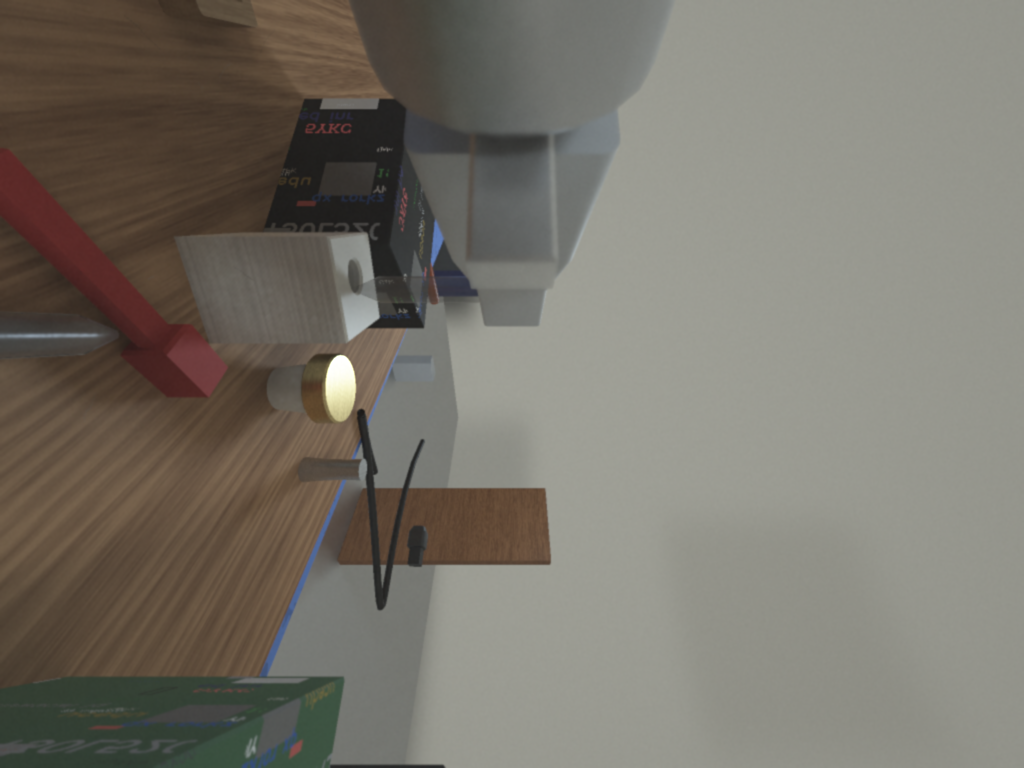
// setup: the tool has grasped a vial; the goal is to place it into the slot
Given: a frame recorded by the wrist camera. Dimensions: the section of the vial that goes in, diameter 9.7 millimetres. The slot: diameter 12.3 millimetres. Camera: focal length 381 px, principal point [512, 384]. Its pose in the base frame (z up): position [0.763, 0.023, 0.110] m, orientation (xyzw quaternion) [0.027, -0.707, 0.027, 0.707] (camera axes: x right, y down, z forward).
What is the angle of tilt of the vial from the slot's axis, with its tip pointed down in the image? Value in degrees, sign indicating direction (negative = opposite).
0
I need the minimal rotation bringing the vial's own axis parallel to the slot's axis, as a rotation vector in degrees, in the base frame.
[0, 0, 0]
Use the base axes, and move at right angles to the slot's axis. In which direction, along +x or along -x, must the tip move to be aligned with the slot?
+x
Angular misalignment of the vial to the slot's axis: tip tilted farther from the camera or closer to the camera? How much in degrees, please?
0°
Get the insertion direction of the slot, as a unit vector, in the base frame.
[0.00, 0.00, -1.00]
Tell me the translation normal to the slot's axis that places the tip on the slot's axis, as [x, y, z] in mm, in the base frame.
[1.5, -4.7, 0.0]
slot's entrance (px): [355, 276]
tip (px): [357, 289]
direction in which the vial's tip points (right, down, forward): [-1.00, 0.00, 0.00]
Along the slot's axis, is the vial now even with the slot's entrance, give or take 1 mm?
yes
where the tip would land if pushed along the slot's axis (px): [356, 289]
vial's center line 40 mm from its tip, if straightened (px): [461, 289]
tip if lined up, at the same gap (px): [356, 276]
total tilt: 0°
